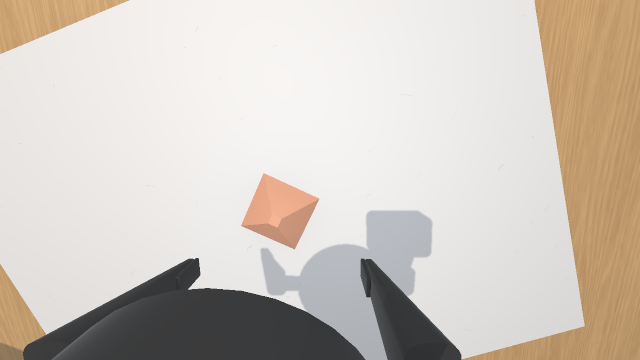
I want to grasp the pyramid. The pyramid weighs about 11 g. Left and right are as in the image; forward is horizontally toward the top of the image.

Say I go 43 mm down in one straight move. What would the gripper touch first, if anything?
Nothing
